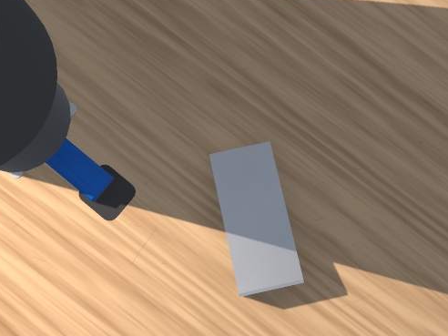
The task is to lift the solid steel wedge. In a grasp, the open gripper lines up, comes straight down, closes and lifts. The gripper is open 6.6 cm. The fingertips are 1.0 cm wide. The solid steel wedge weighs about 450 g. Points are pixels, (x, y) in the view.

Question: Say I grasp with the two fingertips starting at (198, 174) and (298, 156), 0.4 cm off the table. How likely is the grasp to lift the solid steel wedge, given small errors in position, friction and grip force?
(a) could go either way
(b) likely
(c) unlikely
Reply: a
